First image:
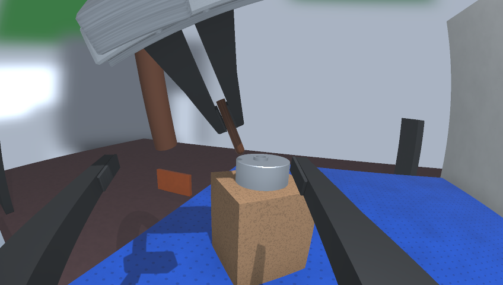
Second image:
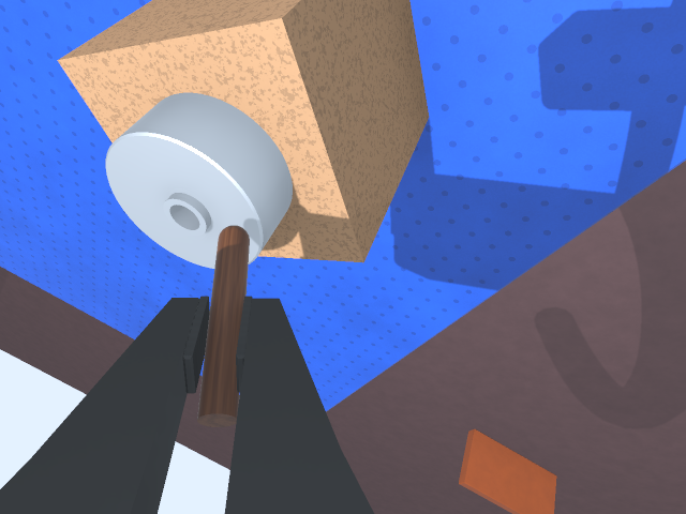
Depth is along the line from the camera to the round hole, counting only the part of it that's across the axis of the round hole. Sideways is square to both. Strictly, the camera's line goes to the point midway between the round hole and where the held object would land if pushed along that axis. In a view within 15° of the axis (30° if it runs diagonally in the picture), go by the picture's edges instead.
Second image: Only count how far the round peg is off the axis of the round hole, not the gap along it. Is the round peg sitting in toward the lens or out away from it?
in

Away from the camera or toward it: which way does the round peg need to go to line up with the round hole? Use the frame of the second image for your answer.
away

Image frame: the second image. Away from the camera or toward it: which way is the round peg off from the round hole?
toward

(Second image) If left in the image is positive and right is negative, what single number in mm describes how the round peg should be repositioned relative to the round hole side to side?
+12 mm

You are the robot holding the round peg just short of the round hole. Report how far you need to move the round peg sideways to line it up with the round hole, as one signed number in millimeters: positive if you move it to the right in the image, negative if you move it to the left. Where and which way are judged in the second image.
-12 mm

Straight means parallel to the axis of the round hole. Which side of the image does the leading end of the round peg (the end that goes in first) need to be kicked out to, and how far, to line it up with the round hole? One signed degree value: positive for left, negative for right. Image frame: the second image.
-22°

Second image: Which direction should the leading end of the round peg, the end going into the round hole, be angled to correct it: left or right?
right

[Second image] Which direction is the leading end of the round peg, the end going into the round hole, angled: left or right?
left
